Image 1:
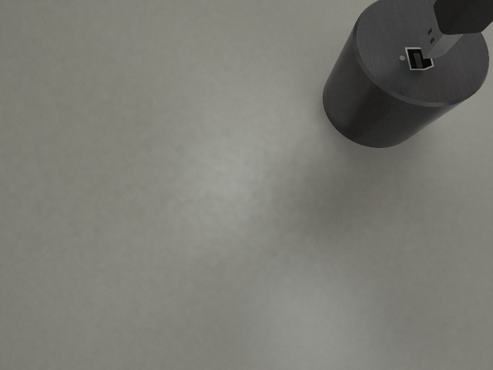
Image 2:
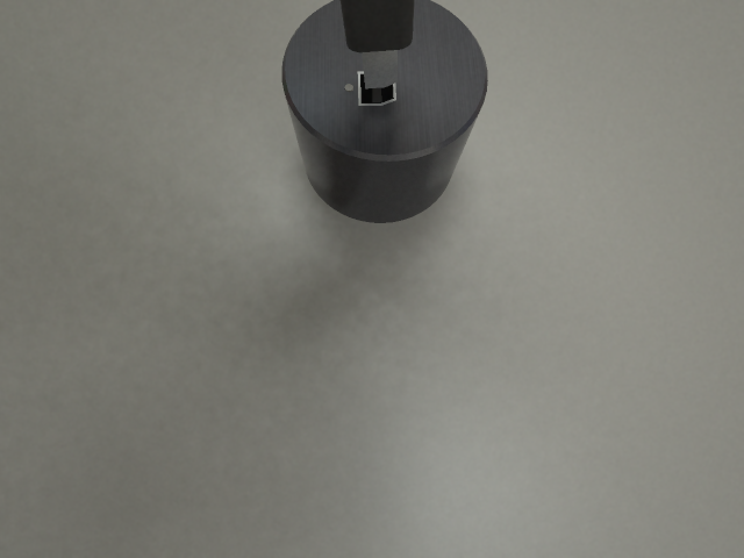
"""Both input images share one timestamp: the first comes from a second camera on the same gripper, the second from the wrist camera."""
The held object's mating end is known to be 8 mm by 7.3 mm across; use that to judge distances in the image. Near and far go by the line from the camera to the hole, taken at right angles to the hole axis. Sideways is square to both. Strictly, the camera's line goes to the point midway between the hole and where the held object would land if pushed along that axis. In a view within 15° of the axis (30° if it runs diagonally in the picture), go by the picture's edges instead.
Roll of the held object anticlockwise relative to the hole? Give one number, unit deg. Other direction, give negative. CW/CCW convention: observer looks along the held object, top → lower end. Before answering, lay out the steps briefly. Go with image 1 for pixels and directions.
Across its lower end, its midline runs from (420, 49) to (442, 48)
Matched to the hole, that would run from (420, 49) to (442, 48)
So it's rolled about 0°
Answer: 0
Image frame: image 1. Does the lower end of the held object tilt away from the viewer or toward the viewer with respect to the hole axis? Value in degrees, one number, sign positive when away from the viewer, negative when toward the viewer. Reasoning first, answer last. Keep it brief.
If it were straight, the held object would be seen about 53° from end-on
It's seen about 50° from end-on
Its top leans 53 - 50 = 3° toward the viewer, so its lower end points away from the viewer
Answer: +3
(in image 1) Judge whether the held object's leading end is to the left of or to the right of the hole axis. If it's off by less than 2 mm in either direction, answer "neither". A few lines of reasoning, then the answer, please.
Lower end at (431, 48), hole at (419, 58)
Gap along the axis ≈ 4.7 mm
Pushed straight in, it lands at (421, 59)
Its miss has a component of 1.8 px to the right
Scale that way ≈ 2.81 px/mm
Offset = 1.8 / 2.81 = 0.6 mm
Answer: neither
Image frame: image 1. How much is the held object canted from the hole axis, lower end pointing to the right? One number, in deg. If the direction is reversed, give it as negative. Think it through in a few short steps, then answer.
Lower end at (431, 48)
10 mm back along its center line: (452, 23)
If it were straight, that would be at (455, 23)
The difference has a component of 1.8 px to the left
At about 3.34 px/mm, that's 1.8 / 3.34 = 0.5 mm
Its top leans asin(0.5 / 10) = 3° that way, so its lower end points to the right
Answer: +3
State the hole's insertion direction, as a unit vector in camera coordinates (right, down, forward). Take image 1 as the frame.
[-0.02, 0.26, 0.97]
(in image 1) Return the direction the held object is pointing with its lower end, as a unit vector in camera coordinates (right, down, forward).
[0.06, 0.25, 0.97]
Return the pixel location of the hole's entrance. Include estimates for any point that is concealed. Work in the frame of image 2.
(377, 88)
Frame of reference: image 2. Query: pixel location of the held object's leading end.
(380, 73)
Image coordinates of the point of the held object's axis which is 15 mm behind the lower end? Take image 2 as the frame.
(378, 13)
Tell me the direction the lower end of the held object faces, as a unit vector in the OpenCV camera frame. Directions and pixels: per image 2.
[0.06, 0.25, 0.97]
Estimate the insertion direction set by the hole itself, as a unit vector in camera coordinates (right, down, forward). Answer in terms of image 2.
[-0.02, 0.26, 0.97]
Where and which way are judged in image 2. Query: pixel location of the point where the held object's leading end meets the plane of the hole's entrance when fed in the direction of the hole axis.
(379, 89)
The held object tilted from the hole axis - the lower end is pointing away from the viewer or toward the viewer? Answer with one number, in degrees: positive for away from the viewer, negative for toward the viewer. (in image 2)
+1
